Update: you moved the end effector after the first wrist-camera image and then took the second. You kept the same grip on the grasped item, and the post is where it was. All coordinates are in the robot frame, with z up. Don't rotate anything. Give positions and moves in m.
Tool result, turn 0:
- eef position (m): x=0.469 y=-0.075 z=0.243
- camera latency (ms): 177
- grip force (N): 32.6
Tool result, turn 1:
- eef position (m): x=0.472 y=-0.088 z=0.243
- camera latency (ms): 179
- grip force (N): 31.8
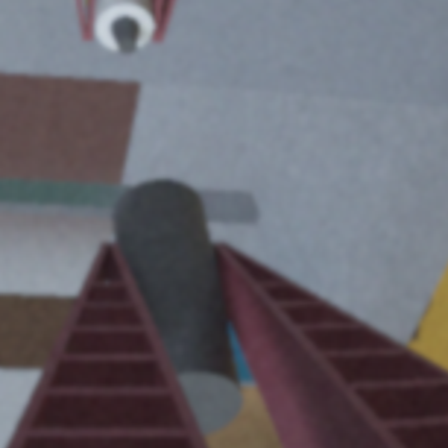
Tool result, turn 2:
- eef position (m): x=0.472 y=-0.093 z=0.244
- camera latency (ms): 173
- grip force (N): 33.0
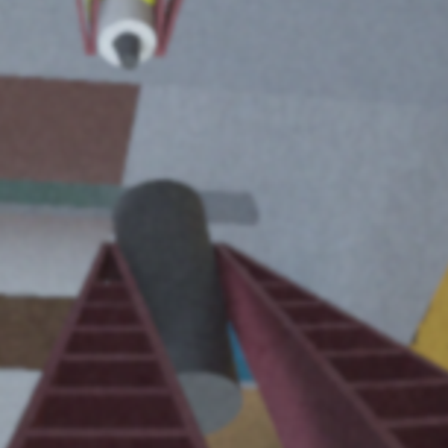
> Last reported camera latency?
173 ms
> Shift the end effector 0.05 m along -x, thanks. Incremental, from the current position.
x=-0.050 y=0.000 z=0.000
